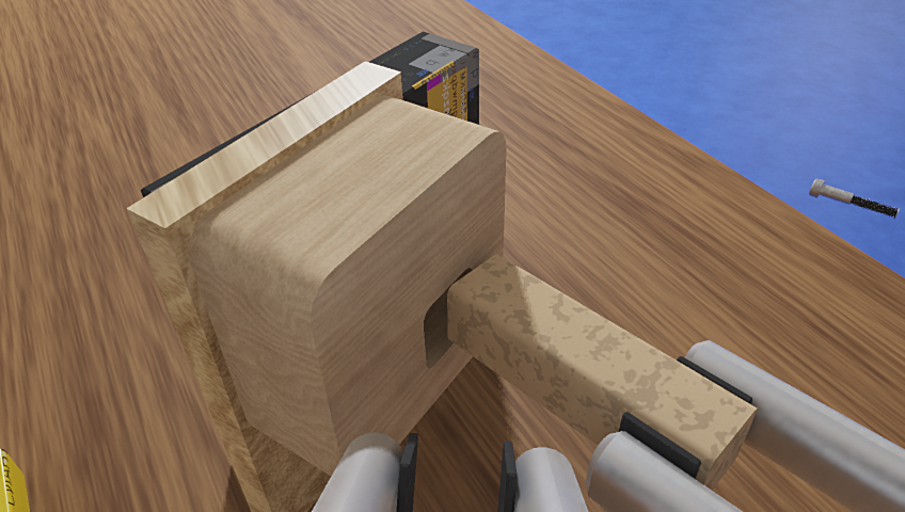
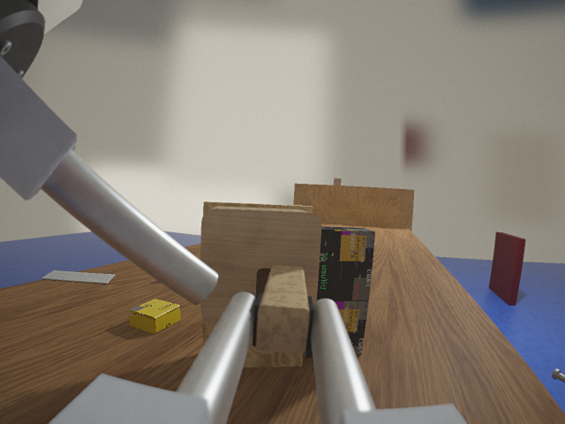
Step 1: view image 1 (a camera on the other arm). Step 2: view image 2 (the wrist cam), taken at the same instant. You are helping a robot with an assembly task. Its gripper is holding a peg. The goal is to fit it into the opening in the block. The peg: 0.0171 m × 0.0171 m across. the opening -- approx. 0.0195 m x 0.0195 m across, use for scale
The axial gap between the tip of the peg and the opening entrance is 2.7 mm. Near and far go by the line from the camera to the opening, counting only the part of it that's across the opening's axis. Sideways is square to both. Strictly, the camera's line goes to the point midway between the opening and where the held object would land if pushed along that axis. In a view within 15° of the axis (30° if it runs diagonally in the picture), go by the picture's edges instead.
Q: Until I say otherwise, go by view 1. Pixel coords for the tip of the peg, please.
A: (473, 297)
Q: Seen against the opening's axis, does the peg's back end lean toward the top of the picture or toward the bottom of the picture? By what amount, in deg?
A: Down, 8°
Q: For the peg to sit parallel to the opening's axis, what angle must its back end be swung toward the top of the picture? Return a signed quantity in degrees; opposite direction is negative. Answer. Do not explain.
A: 8
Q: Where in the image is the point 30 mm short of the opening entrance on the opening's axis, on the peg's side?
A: (568, 374)
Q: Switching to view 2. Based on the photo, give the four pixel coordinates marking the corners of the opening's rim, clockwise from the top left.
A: (256, 268), (293, 268), (291, 303), (255, 303)
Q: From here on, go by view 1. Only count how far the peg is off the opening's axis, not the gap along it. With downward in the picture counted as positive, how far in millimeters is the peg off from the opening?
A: -6.6 mm
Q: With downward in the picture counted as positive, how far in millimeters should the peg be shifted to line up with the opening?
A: +6.6 mm
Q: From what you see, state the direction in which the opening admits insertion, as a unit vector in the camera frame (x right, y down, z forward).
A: [-0.83, -0.35, 0.43]
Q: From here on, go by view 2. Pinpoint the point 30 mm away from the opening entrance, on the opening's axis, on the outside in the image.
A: (282, 305)
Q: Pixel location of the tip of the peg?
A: (286, 281)
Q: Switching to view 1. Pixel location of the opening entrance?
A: (449, 318)
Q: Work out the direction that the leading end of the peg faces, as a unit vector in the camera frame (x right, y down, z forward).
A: [-0.72, -0.45, 0.54]
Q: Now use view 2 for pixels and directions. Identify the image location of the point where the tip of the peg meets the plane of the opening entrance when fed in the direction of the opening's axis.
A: (285, 280)
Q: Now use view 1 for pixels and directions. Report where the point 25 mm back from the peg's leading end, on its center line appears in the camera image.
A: (561, 354)
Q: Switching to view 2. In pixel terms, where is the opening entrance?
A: (274, 286)
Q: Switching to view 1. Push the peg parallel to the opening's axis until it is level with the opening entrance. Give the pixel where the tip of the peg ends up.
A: (463, 292)
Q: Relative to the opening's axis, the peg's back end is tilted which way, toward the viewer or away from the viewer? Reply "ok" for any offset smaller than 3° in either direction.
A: Toward
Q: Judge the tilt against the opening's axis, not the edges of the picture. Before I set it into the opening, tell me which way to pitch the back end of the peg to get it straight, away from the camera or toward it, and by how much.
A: Away from the camera by 7°
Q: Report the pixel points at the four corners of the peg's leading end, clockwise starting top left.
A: (447, 288), (499, 251), (497, 305), (447, 342)
